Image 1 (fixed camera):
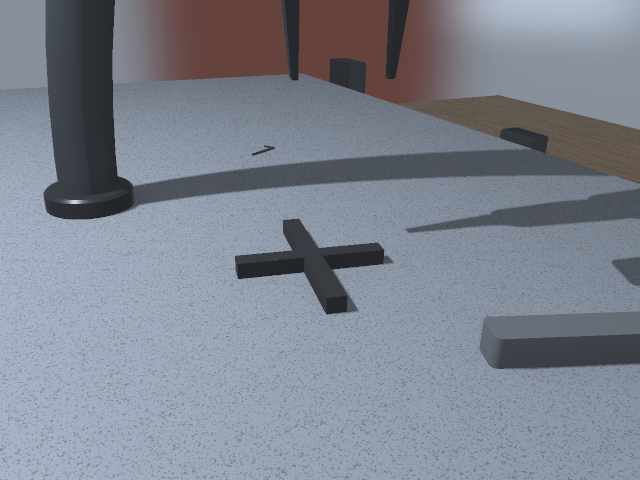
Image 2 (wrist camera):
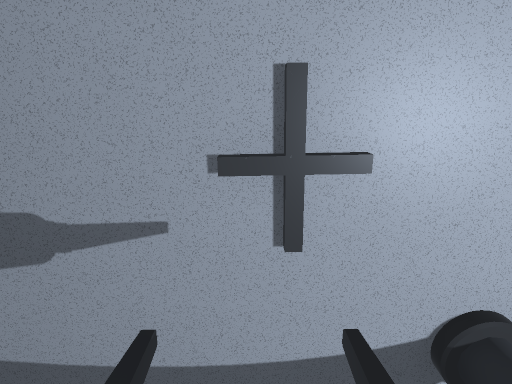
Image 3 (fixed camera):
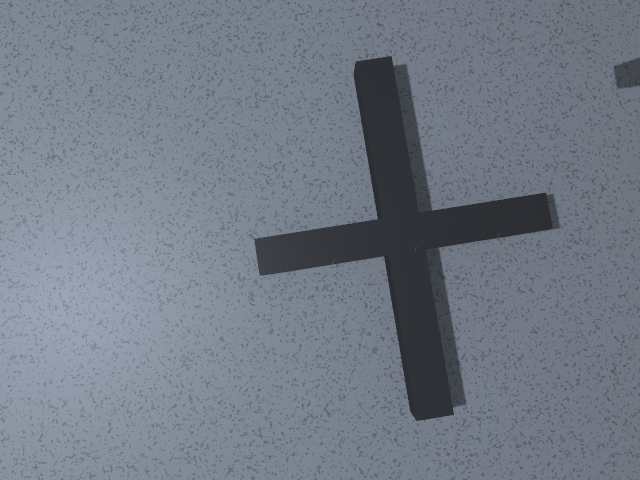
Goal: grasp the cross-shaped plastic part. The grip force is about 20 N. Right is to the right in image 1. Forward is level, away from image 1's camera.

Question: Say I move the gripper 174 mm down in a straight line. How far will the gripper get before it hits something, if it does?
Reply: About 138 mm
